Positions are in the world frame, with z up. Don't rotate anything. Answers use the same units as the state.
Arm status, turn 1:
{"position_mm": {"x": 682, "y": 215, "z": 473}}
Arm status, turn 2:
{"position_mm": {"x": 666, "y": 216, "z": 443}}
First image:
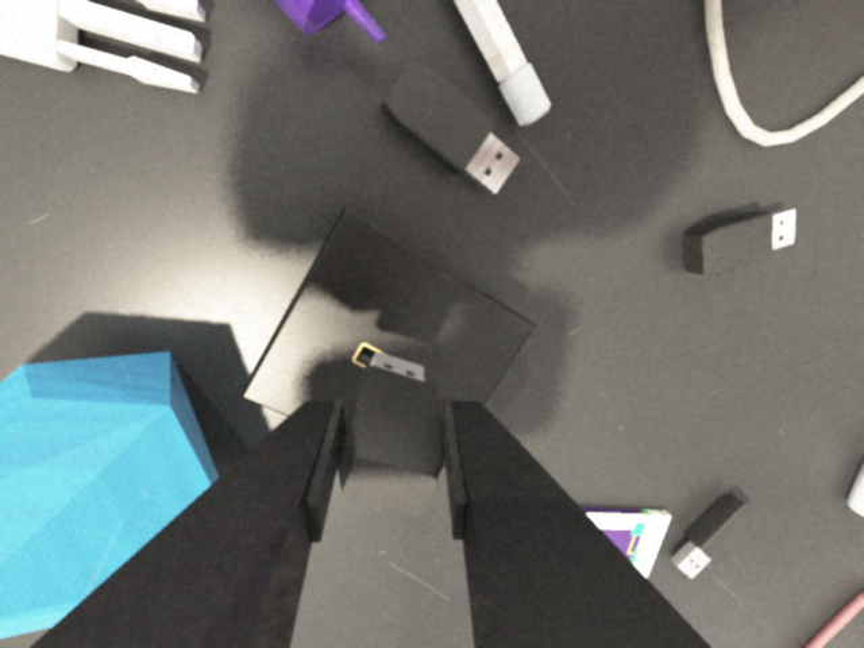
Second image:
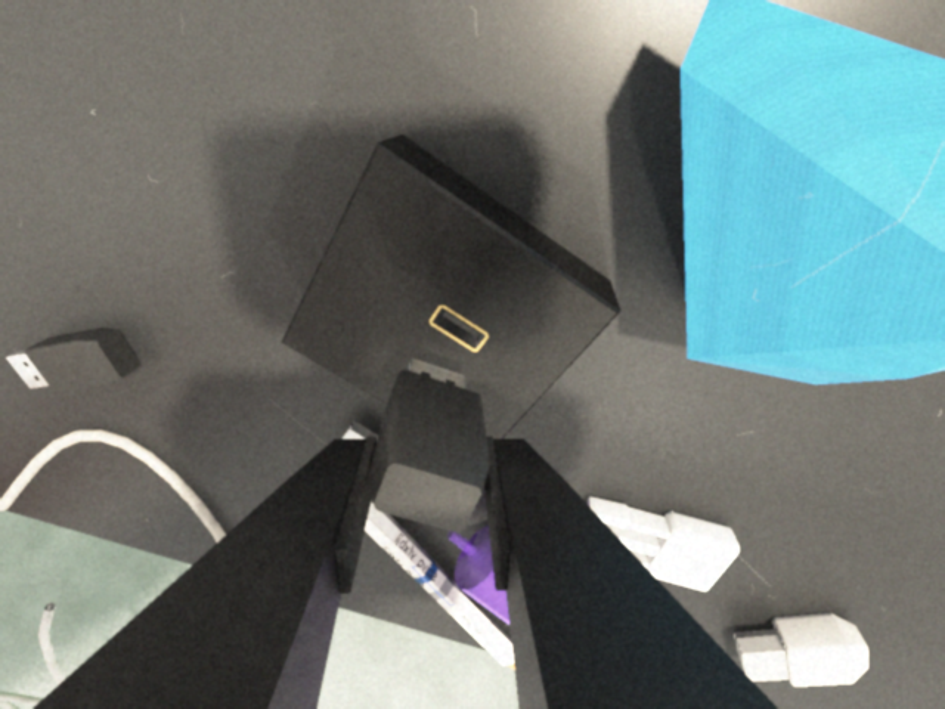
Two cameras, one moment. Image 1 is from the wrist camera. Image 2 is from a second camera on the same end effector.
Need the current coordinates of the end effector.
{"x": 666, "y": 216, "z": 443}

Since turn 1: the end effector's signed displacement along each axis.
{"x": -16, "y": 1, "z": -30}
